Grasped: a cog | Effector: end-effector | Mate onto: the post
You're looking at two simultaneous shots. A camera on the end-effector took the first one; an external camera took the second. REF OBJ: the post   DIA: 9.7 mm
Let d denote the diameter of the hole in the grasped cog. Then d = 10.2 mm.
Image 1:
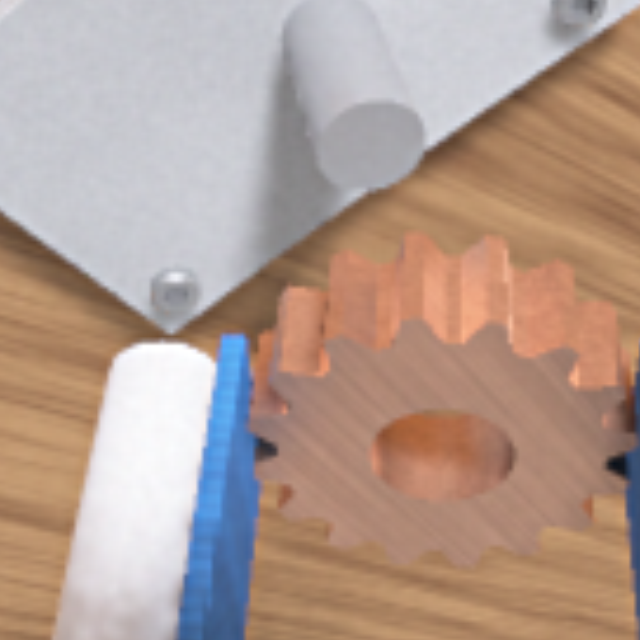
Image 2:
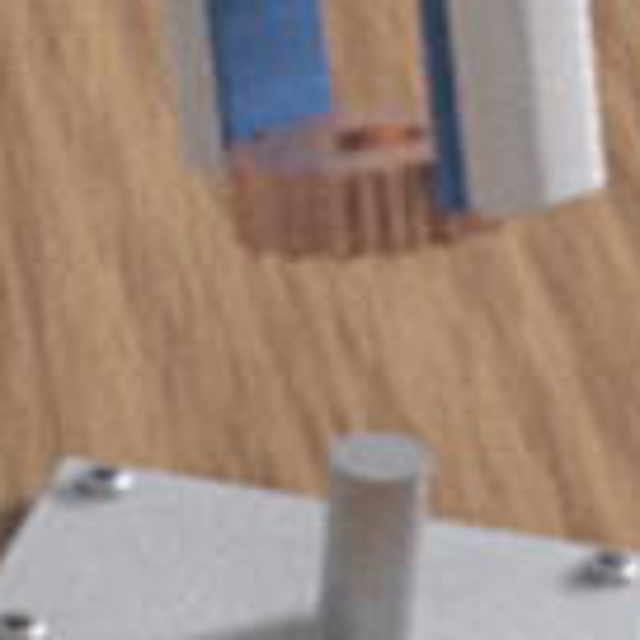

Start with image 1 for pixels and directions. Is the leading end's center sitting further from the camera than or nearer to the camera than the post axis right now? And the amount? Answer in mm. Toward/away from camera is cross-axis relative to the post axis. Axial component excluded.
further, 2.1 mm

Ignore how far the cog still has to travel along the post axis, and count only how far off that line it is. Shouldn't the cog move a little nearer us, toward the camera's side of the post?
Yes

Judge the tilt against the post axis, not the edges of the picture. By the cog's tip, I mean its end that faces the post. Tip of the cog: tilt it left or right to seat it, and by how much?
Left by 15°

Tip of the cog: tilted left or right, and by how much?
Right by 15°

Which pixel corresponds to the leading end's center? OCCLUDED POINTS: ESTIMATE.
[443, 372]

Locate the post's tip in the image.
[371, 146]

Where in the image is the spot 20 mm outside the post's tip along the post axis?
[428, 301]

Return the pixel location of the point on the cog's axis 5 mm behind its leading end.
[442, 423]

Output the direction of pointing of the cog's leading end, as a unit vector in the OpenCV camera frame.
[0.00, -0.78, 0.63]

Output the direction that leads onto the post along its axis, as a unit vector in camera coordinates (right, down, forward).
[-0.26, -0.75, 0.61]

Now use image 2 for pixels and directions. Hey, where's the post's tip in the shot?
[380, 455]

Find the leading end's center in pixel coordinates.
[382, 222]

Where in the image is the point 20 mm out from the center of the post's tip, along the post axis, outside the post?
[396, 268]

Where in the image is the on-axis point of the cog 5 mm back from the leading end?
[376, 169]

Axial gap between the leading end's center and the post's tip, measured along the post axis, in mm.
25.3 mm

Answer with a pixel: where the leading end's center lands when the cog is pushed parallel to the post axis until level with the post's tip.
[362, 461]

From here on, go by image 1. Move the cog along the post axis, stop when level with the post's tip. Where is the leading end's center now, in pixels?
[369, 167]

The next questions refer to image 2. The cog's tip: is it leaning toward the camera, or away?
toward

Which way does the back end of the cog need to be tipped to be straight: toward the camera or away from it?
The back end needs to be tipped toward the camera.

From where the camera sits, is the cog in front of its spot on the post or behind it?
in front

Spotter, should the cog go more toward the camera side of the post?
No
